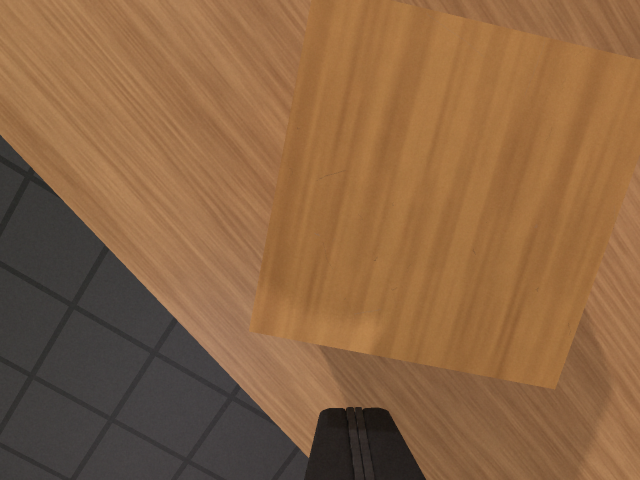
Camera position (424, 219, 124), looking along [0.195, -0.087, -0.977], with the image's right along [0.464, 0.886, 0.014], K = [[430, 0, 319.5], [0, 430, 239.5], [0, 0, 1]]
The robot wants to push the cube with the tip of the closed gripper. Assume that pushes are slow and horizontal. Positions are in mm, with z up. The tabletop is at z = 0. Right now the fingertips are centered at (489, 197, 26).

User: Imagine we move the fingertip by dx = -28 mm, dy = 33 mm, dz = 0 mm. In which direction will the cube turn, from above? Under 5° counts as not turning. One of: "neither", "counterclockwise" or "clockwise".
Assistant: counterclockwise
